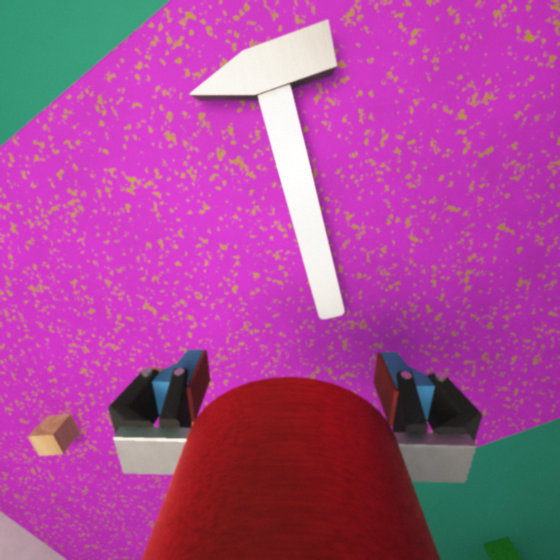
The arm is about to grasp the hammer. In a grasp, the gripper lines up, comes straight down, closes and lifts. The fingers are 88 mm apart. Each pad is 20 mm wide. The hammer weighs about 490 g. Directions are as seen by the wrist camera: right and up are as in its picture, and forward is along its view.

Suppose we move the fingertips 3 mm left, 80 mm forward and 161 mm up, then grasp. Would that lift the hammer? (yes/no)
yes

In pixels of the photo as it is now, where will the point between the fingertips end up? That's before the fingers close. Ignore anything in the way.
[283, 134]

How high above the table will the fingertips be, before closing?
6 mm

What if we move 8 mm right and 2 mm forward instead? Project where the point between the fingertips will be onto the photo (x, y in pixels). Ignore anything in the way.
[306, 365]

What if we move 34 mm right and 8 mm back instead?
[358, 370]

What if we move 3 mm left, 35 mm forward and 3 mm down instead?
[285, 356]

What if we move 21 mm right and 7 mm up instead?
[331, 353]

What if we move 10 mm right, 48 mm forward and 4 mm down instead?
[303, 352]

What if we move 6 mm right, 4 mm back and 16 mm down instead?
[302, 399]

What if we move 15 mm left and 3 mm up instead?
[263, 360]

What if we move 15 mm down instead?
[291, 394]
